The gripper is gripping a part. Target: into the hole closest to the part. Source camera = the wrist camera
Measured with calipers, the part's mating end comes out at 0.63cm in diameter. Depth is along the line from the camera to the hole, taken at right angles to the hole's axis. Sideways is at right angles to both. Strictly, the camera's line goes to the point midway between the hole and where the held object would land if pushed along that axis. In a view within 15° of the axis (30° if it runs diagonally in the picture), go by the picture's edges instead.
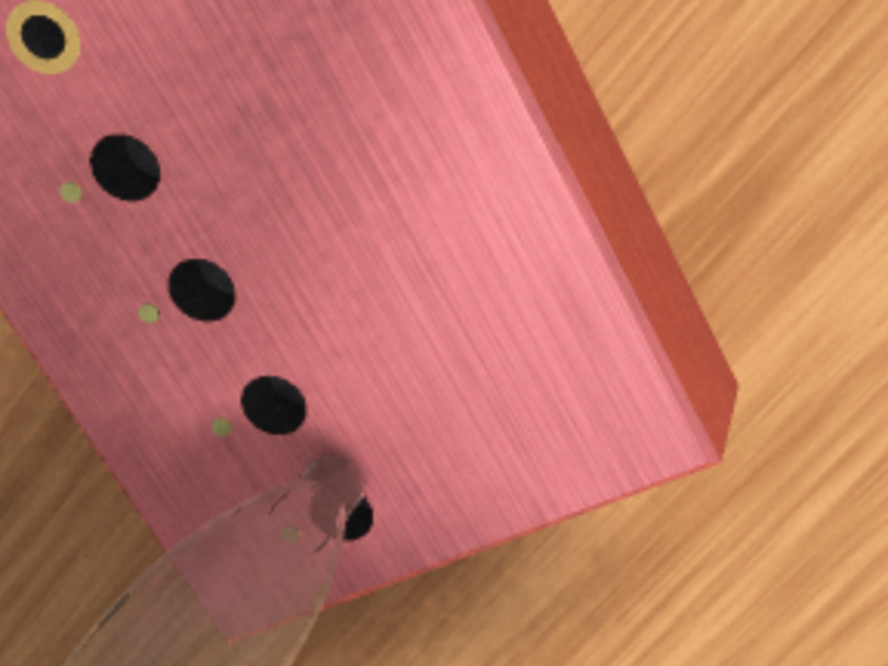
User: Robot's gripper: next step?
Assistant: Tilt the part's rear end 3.5° to the right and 2.1° away from the viewer, pivoting on its tip. Move the part 2.2 mm to the right and 3.3 mm away from the viewer. Then slide it straight in.
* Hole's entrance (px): [341, 513]
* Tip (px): [336, 482]
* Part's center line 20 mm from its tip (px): [261, 570]
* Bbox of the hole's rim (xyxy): [309, 485, 373, 541]
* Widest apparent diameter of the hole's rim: 66 px
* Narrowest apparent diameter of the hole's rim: 54 px
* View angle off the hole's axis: 34.7°
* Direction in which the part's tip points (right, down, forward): [0.06, -0.36, 0.93]
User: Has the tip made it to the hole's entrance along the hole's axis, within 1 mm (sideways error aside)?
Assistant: Yes
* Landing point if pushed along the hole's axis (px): [337, 480]
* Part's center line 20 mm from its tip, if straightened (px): [269, 582]
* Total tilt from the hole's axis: 4.1°
